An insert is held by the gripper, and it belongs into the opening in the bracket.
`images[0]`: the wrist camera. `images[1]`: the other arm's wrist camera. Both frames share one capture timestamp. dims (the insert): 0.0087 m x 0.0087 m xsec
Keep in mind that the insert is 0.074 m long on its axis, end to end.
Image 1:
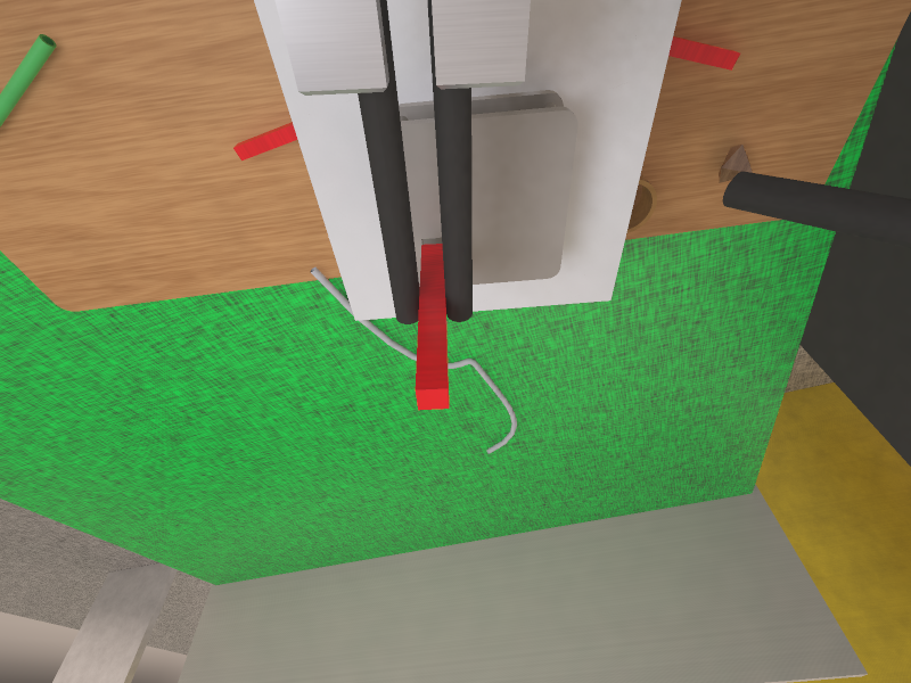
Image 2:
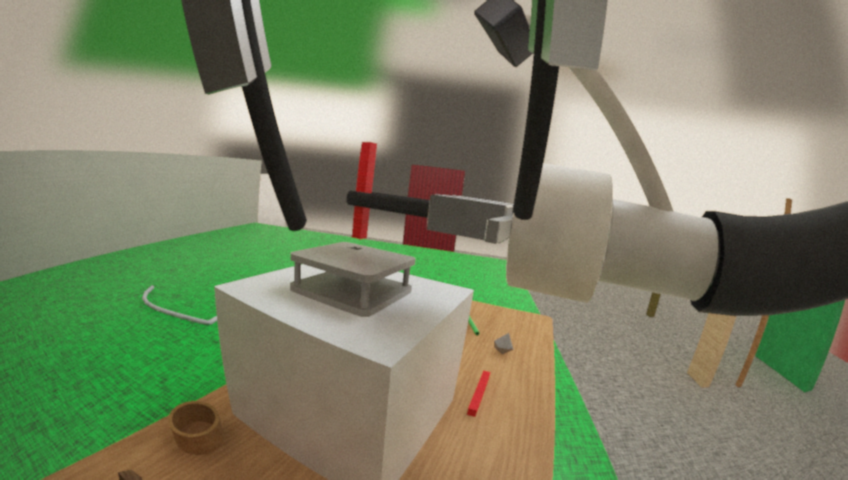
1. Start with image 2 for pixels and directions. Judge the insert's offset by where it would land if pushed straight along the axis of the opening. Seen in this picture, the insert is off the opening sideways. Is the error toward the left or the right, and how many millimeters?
Toward the right, 2.3 mm
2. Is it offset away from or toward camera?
Toward
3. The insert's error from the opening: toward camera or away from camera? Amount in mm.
Toward camera, 1.7 mm.
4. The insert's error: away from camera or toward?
Toward the camera.
